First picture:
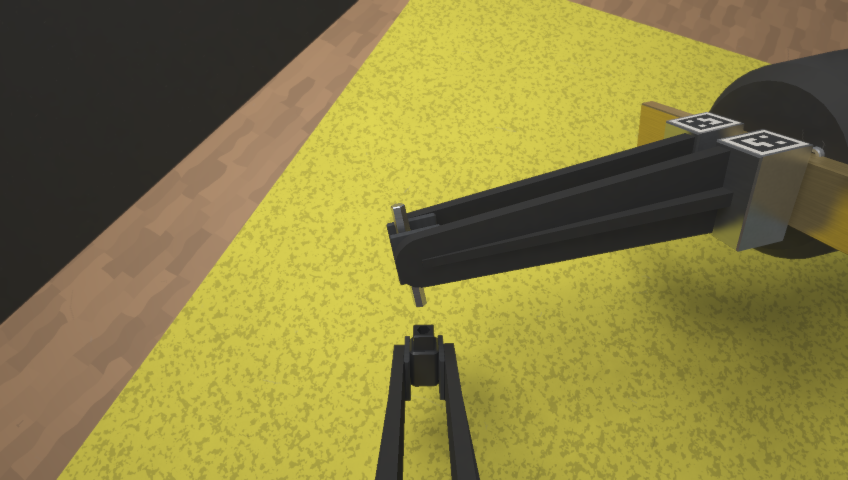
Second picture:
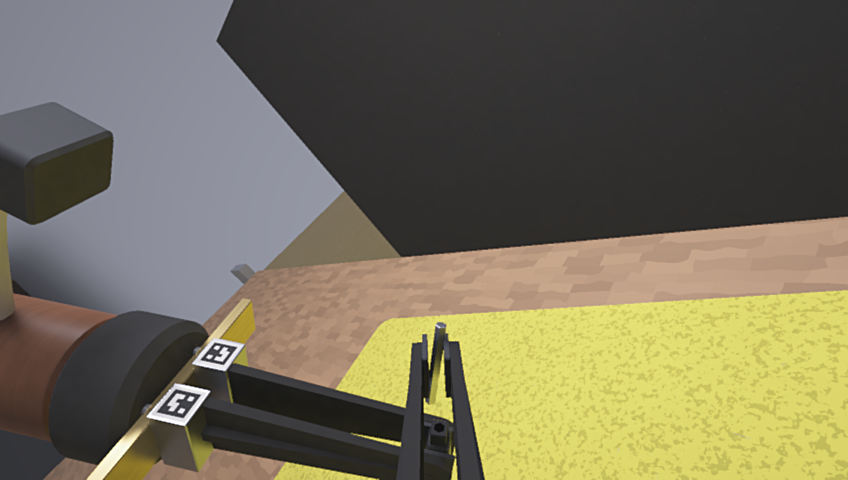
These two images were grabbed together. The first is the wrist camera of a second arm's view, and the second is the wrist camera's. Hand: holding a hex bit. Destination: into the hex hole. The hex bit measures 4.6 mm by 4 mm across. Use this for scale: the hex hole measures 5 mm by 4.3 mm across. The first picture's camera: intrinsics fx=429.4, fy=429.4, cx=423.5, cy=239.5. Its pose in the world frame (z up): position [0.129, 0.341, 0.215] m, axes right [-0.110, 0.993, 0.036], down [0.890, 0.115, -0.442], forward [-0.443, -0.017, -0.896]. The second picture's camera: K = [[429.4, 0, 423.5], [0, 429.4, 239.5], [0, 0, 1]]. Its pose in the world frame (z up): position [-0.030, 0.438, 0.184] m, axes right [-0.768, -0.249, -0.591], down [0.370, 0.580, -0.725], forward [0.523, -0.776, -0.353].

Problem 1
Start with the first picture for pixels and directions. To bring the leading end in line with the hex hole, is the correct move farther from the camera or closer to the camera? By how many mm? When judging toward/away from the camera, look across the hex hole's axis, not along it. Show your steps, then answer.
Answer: The first picture: leading end at [420, 304], hex hole at [423, 329]
The second picture: leading end at [430, 401], hex hole at [439, 427]
Let g be the gap along the axis, d the offset away from the first picture's camera, and s the offset to the right in the first picture
s ≈ -0.8 mm
In the first picture it looks 8.5 mm out along the axis: 0.77 g + 0.64 d = 8.5
In the second picture it looks -3.9 mm across the axis (right is positive): 0.99 d - 0.12 s = -3.9
Solving: g = 14.4 mm, d = -4.0 mm
=> 4.0 mm farther
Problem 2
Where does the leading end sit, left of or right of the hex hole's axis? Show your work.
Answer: Leading end at [420, 304], hex hole at [423, 329]
Gap along the axis ≈ 14.4 mm
Pushed straight in, it lands at [421, 337]
Its miss has a component of 2.3 px left
Scale that way ≈ 2.77 px/mm
Offset = 2.3 / 2.77 = 0.8 mm
=> Left
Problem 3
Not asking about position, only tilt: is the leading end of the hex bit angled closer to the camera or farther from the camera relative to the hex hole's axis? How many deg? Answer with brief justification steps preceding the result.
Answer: Leading end at [420, 304]
30 mm back along its center line: [401, 223]
If it were straight, that would be at [418, 225]
The difference has a component of 3.7 px farther from the camera
At about 1.39 px/mm, that's 3.7 / 1.39 = 2.7 mm
Its back end leans asin(2.7 / 30) = 5° that way, so its leading end points closer to the camera
=> 5° closer
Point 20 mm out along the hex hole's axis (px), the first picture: [422, 284]
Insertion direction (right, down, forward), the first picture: [0.02, 0.88, 0.47]
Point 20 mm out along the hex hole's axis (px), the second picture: [439, 395]
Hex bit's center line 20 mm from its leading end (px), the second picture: [436, 360]
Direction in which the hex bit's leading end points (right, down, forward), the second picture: [-0.11, 0.93, 0.35]
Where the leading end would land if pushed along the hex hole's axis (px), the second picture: [430, 424]
